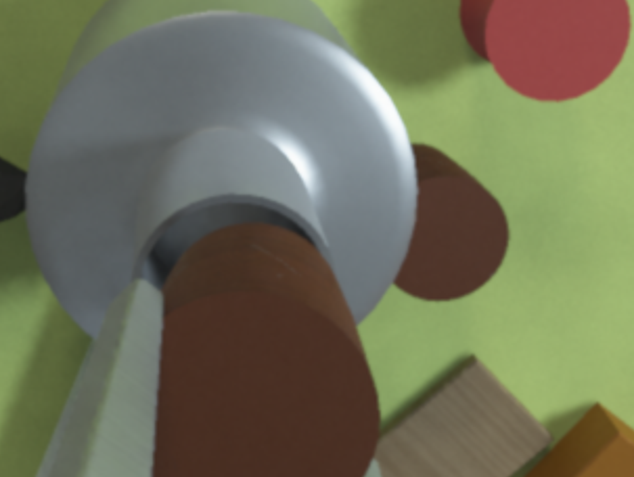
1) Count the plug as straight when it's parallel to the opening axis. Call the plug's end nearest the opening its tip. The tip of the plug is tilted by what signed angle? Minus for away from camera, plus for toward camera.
-5°
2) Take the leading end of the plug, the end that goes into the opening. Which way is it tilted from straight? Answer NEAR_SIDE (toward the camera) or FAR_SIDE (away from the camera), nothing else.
FAR_SIDE
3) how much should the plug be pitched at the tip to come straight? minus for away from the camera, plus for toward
+5°
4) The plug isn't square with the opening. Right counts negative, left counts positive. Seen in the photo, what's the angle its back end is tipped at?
5°
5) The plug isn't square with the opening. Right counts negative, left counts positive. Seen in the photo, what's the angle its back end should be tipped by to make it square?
-5°
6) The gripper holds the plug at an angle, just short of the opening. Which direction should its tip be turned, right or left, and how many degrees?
Left, 5 degrees
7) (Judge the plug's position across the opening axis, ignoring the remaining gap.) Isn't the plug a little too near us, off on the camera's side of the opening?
Yes
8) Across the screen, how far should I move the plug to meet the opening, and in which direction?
2.4 mm to the left
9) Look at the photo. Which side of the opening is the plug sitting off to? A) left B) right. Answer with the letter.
B
